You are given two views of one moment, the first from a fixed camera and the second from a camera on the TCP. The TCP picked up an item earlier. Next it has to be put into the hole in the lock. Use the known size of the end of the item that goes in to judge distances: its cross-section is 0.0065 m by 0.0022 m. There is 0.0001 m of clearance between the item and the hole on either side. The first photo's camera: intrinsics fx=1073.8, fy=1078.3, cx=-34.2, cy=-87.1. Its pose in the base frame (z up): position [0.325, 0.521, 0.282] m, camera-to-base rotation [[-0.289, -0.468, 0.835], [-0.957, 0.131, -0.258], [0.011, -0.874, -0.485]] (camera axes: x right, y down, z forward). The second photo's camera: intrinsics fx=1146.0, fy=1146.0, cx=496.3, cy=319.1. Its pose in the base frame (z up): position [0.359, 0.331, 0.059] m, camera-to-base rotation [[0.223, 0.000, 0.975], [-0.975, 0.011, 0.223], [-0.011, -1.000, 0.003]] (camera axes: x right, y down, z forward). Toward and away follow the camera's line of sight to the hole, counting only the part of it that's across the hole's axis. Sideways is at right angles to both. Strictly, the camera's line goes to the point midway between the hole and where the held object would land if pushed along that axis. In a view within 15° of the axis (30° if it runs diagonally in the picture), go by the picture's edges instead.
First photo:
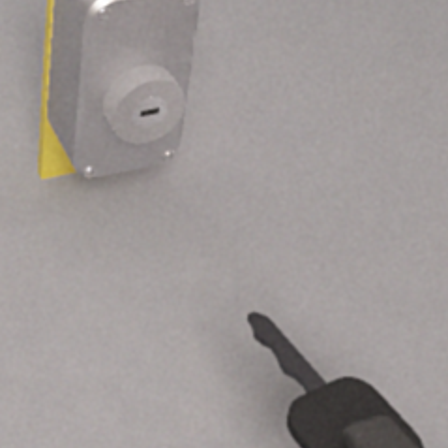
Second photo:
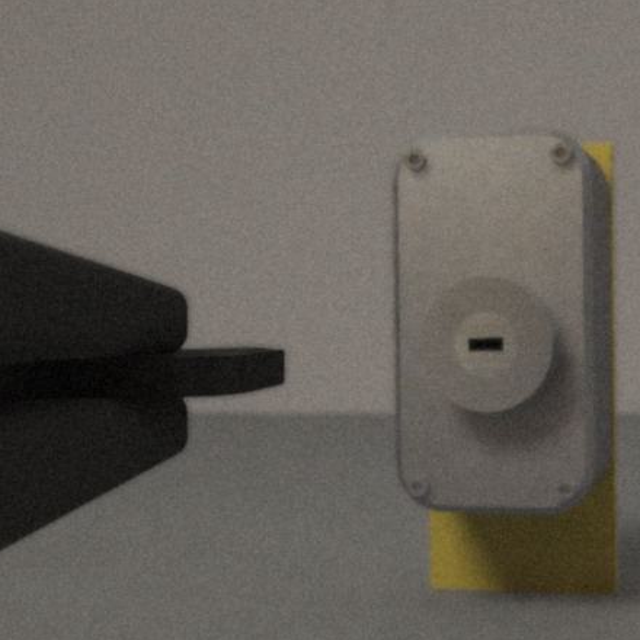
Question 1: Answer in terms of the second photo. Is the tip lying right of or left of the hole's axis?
Left

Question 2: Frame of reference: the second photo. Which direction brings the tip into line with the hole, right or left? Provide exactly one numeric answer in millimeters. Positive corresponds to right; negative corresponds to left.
+10

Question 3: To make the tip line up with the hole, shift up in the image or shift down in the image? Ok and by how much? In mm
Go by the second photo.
0 mm

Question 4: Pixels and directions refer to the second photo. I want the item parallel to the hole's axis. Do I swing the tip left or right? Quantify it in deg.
9 degrees right

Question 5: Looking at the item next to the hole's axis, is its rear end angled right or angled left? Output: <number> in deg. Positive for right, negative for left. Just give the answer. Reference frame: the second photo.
+9
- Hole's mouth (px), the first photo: x=149, y=112
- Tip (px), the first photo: x=250, y=315
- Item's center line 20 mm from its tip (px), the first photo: x=302, y=375
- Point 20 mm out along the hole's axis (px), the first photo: x=177, y=152
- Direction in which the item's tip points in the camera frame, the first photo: [-0.43, -0.45, 0.78]
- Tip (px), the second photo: x=247, y=355
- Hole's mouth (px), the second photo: x=485, y=344
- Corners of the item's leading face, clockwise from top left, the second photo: x=239, y=346, x=255, y=346, x=255, y=364, x=239, y=364
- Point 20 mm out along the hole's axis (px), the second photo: x=458, y=346
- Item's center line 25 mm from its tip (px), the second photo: x=176, y=364
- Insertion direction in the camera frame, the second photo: [0.22, 0.00, 0.97]
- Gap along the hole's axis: 82 mm
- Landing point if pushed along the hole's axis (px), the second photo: x=433, y=342
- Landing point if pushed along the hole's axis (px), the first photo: x=120, y=116

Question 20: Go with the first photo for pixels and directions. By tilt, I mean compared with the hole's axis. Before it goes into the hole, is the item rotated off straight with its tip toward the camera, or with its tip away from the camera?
It's rotated with its tip toward the camera.

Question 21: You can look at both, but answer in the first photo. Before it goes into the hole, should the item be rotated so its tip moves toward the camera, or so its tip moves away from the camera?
It should be rotated so its tip moves away from the camera.
